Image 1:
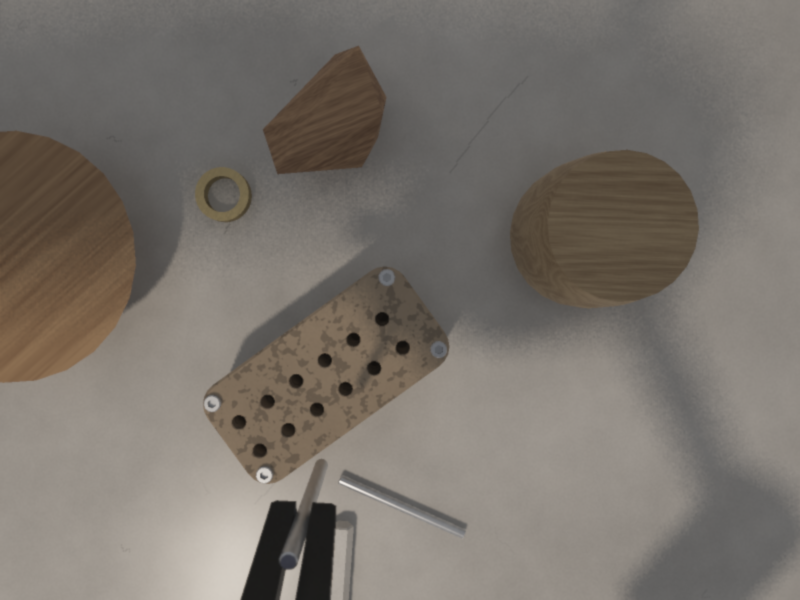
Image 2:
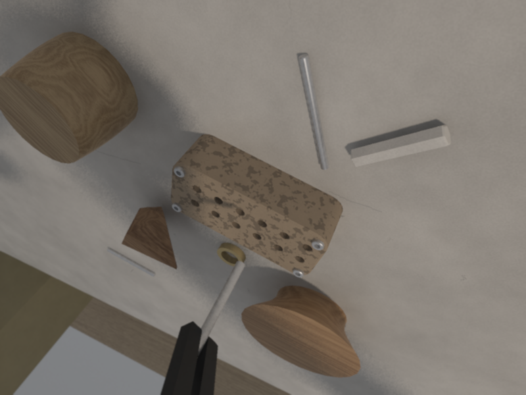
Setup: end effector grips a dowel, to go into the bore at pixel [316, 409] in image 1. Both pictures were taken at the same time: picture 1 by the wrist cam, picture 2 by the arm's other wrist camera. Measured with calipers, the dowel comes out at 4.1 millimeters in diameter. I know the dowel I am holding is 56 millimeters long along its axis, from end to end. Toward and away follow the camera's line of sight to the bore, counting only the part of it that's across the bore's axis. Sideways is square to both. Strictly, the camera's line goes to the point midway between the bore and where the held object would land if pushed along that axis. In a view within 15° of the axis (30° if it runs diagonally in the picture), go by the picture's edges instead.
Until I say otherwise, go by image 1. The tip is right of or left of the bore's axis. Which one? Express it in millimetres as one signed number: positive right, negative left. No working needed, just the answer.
9.2
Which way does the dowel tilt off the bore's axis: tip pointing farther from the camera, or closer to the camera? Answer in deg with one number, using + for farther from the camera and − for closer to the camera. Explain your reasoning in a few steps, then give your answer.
Tip at [321, 464]
50 mm back along its center line: [293, 546]
If it were straight, that would be at [295, 535]
The difference has a component of 10.6 px farther from the camera
At about 4.41 px/mm, that's 10.6 / 4.41 = 2.4 mm
Its rear end leans asin(2.4 / 50) = 3° that way, so its tip points closer to the camera
So: -3
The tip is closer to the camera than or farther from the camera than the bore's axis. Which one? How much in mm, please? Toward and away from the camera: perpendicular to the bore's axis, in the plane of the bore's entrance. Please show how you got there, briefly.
Image 1: tip at [321, 464], bore at [316, 409]
Image 2: tip at [241, 263], bore at [261, 224]
Let g be the gap along the axis, d the offset away from image 1's camera, and s the offset to the right in image 1
s ≈ 9.2 mm
In image 1 it looks 13.9 mm out along the axis: 0.25 g + 0.96 d - 0.08 s = 13.9
In image 2 it looks 19.5 mm out along the axis: 0.83 g - 0.31 d - 0.47 s = 19.5
Solving: g = 31.3 mm, d = 7.1 mm
So: 7.1 mm farther
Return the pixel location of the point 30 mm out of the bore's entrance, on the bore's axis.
[304, 430]
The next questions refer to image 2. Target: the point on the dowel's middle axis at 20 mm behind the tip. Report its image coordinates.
[220, 301]
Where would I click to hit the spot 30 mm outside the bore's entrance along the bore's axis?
[235, 270]
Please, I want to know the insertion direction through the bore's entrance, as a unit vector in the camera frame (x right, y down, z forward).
[0.42, -0.66, 0.62]
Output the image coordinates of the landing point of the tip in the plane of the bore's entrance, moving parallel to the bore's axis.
[269, 213]
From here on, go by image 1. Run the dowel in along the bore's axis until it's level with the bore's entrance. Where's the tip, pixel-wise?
[331, 437]
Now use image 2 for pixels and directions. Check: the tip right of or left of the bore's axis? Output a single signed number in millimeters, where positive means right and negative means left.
0.7
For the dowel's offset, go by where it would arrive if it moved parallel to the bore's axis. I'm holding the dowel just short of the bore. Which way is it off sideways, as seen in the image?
Right.
